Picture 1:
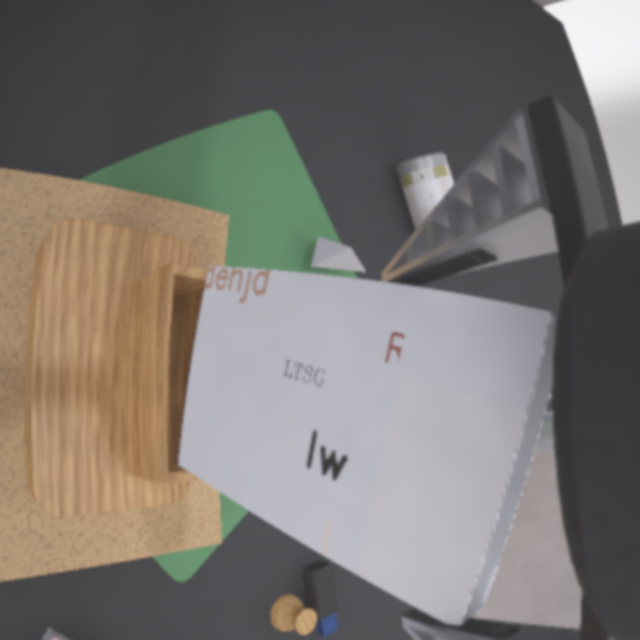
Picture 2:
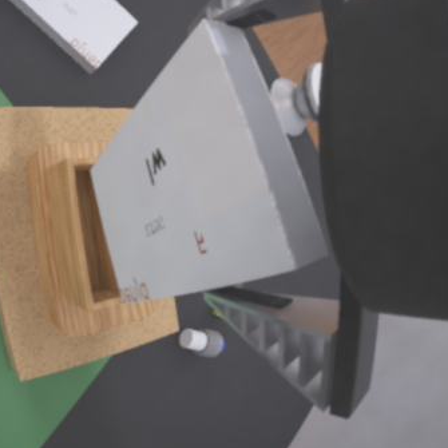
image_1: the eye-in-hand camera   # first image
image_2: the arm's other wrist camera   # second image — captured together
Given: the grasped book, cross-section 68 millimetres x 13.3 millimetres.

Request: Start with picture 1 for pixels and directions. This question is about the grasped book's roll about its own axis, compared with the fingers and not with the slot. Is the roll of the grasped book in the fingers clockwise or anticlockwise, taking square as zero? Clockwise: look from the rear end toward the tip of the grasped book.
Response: Anticlockwise
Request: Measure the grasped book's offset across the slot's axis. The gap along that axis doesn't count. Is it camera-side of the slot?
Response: Yes.
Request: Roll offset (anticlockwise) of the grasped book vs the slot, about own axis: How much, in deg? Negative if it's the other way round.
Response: 0
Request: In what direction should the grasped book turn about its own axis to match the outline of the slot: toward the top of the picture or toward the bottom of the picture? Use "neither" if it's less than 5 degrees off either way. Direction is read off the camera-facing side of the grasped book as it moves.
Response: neither
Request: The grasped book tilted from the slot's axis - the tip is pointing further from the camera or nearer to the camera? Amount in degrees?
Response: Nearer, 3 degrees
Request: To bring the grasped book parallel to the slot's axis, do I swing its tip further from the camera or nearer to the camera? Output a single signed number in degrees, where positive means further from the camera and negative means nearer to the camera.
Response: +3
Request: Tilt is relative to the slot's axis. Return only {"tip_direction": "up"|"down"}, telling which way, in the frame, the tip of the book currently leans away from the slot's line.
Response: {"tip_direction": "up"}
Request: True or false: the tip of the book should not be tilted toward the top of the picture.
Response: True
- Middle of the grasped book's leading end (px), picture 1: (206, 368)
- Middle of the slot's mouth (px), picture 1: (191, 372)
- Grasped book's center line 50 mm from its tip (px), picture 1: (308, 404)
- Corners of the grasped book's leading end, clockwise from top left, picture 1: (209, 266), (240, 273), (209, 461), (178, 464)
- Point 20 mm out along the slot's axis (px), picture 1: (218, 368)
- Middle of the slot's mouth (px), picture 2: (98, 233)
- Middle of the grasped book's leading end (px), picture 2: (117, 233)
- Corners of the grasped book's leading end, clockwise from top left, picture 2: (90, 170), (114, 168), (148, 297), (123, 304)
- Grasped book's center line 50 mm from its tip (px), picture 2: (161, 203)
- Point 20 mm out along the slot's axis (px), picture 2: (116, 234)
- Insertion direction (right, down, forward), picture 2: [-0.62, 0.13, 0.77]
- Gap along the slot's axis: 17 mm
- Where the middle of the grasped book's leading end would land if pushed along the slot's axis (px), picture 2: (103, 232)
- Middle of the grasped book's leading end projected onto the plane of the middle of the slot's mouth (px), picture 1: (185, 372)
